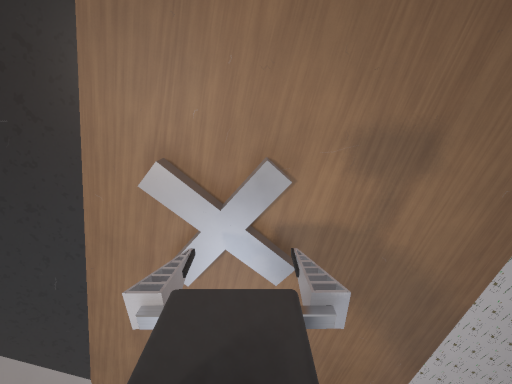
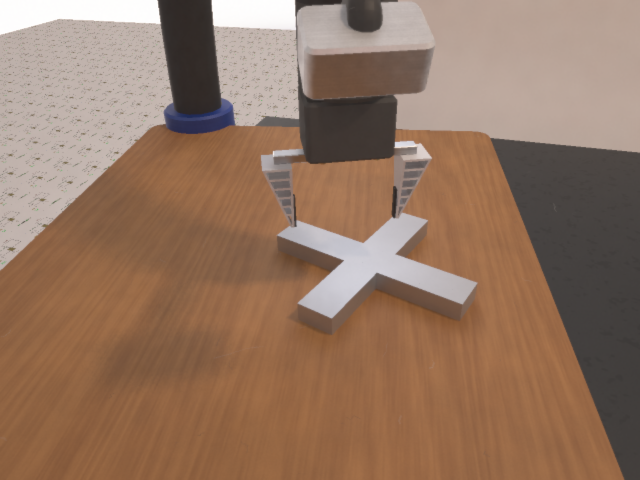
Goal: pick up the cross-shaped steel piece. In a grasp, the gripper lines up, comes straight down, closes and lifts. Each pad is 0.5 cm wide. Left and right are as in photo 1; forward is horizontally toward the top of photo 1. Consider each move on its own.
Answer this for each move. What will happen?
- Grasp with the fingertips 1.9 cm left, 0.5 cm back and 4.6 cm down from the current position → It's held firmly, and lifts cleanly.
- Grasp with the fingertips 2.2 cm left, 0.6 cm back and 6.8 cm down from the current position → A finger hits the table on the way in.
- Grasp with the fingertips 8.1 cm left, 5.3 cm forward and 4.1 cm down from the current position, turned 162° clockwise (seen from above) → It slips out as the fingers close.
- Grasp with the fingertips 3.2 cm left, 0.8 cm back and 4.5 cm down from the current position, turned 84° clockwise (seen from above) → A finger hits the cross-shaped steel piece on the way in.
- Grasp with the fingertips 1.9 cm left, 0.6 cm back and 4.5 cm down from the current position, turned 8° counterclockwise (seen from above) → It's held firmly, and lifts cleanly.
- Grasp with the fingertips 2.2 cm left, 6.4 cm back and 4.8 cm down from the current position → A finger hits the cross-shaped steel piece on the way in.
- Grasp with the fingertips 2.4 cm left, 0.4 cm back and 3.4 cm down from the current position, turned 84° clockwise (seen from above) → The fingers miss it, and close on air.
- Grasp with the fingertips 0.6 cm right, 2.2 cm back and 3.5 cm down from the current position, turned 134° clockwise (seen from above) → The fingers miss it, and close on air.
